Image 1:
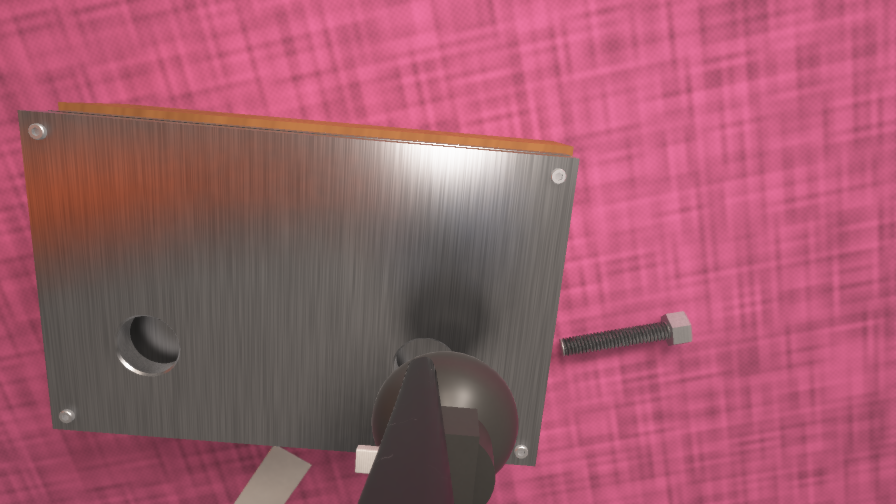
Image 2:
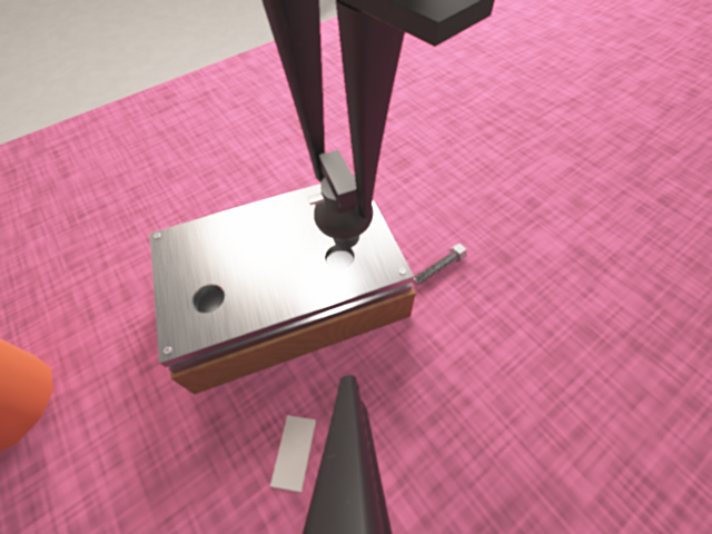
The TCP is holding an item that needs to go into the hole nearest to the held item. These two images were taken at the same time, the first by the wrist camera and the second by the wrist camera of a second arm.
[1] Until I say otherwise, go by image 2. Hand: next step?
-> Shift the item 6 mm left and 5 mm towards the camera. Then slide it straight in.

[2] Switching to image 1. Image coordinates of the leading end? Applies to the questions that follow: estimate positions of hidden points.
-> [446, 379]

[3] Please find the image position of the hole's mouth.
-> [424, 368]

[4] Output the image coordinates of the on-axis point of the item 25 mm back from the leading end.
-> [444, 424]

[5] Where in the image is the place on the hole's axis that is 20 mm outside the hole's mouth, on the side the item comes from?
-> [421, 400]

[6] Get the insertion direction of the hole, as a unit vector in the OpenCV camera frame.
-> [0.01, -0.25, 0.97]

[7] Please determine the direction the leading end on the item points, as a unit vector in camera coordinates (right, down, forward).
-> [0.02, -0.22, 0.98]

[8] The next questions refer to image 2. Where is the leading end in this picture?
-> [346, 238]

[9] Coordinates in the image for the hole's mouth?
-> [339, 256]

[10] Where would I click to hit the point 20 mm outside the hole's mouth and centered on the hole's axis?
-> [337, 237]

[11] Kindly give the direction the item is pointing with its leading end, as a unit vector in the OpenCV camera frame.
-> [0.06, 0.57, 0.82]

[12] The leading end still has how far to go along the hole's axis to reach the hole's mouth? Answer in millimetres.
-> 12 mm

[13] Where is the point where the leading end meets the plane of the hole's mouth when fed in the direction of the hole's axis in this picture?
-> [347, 249]

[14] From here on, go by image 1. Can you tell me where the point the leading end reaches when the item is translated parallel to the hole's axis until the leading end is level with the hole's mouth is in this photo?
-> [447, 360]
